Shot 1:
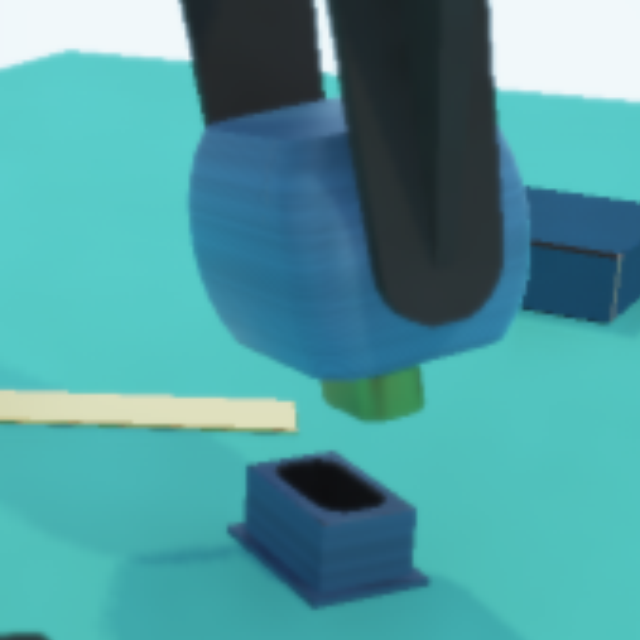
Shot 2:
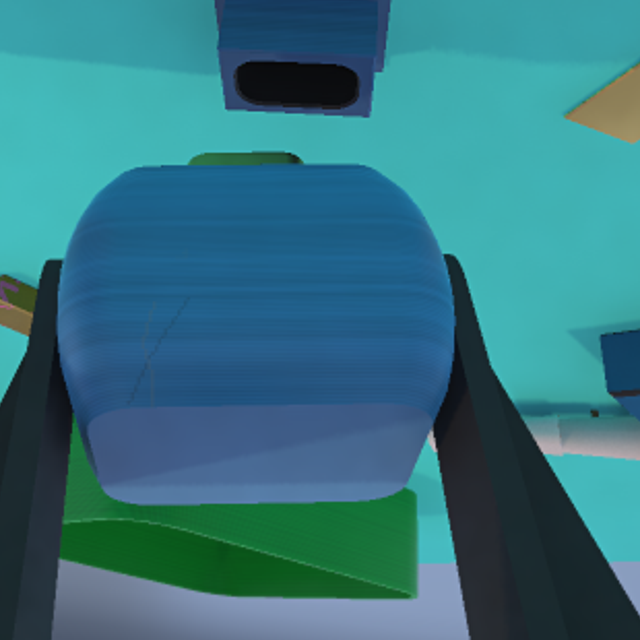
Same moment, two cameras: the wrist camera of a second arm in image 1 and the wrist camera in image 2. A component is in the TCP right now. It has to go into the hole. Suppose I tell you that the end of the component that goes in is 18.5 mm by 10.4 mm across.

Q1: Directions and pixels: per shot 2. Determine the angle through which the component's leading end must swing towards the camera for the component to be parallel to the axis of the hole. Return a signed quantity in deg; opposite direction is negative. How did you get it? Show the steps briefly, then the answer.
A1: If it were straight, the component would be seen about 59° from end-on
It's seen about 51° from end-on
Its rear end leans 59 - 51 = 8° nearer to the camera, so its leading end points further from the camera
Answer: 8
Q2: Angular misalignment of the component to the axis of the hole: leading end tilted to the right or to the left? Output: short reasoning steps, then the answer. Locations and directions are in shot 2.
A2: Leading end at (245, 173)
30 mm back along its center line: (253, 355)
If it were straight, that would be at (220, 367)
The difference has a component of 31.4 px to the right
At about 7.67 px/mm, that's 31.4 / 7.67 = 4.1 mm
Its rear end leans asin(4.1 / 30) = 8° that way, so its leading end points to the left
Answer: left
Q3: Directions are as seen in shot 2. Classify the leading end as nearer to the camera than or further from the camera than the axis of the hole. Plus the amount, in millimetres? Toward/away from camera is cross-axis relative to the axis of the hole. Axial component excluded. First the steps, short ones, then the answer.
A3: Shot 2: leading end at (245, 173), hole at (296, 85)
Shot 1: leading end at (373, 404), hole at (329, 484)
Let g be the gap along the axis, d the offset away from shot 2's camera, and s the offset to the right in shot 2
s ≈ -6.5 mm
In shot 2 it looks 14.0 mm out along the axis: 0.8 g + 0.6 d + 0.02 s = 14.0
In shot 1 it looks 5.7 mm across the axis (right is positive): 0.9 d - 0.44 s = 5.7
Solving: g = 15.3 mm, d = 3.2 mm
Answer: 3.2 mm further
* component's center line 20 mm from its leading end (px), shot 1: (356, 274)
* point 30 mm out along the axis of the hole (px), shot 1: (341, 299)
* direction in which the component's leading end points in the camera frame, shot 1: [0.17, 0.95, 0.27]
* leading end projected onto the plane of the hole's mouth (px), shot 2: (255, 93)
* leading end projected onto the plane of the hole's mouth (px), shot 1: (366, 498)
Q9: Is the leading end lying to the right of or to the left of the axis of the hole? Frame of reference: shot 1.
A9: right
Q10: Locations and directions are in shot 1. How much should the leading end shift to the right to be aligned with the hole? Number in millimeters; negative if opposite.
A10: -5.7
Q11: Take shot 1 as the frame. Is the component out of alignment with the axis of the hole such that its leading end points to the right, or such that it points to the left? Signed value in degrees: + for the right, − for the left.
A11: 11
